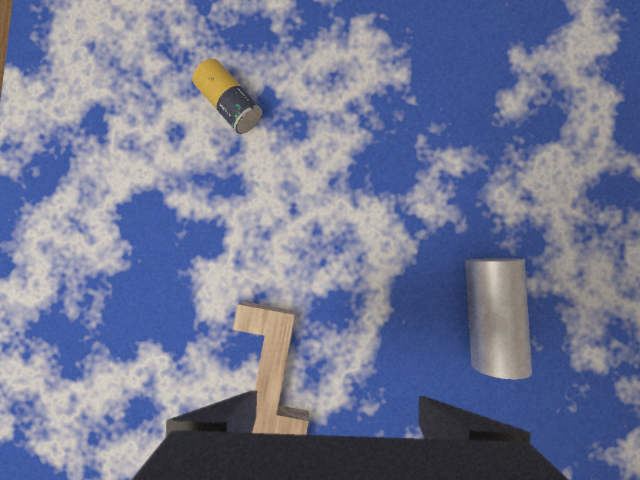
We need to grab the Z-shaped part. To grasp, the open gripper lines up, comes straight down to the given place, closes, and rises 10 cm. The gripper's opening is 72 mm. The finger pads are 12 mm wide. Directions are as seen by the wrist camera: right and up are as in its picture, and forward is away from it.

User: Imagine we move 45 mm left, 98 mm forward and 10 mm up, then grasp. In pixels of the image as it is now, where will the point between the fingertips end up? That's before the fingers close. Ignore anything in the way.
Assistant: (272, 323)

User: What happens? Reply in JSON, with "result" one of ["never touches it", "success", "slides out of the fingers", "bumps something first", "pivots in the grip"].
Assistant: {"result": "success"}

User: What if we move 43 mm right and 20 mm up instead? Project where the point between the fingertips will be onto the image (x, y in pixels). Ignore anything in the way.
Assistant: (435, 360)
